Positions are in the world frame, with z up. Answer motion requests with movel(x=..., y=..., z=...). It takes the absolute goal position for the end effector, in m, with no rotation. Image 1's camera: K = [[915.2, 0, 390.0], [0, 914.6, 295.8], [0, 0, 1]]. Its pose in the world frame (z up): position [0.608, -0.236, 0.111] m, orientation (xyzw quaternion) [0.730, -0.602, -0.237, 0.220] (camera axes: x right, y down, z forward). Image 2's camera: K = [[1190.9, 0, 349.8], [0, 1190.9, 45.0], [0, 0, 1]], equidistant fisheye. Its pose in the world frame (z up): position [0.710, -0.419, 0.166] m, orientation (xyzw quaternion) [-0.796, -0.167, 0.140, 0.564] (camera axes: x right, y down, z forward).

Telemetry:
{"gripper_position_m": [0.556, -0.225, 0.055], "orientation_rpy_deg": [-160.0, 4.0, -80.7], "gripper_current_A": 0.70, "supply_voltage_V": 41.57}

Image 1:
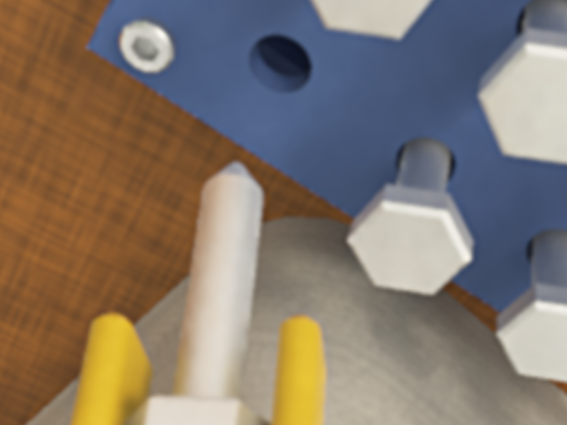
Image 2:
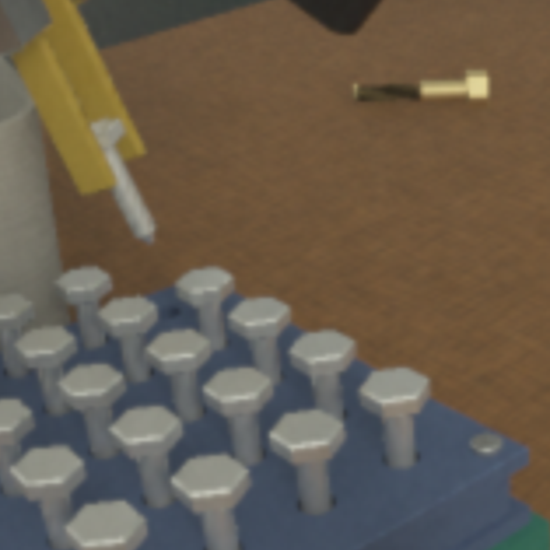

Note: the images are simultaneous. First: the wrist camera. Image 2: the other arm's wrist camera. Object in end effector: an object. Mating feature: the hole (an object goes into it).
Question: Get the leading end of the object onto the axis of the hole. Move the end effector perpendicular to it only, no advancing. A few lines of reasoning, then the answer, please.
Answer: Now at [0.556, -0.225, 0.055]
Move by [0.001, 0.000, 0.000]
x: 0.556 + 0.001 = 0.557
y: -0.225 + 0.000 = -0.225
z: 0.055 + 0.000 = 0.055
So: movel(x=0.557, y=-0.225, z=0.055)
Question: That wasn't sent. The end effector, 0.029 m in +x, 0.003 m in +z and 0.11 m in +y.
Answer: movel(x=0.585, y=-0.115, z=0.058)
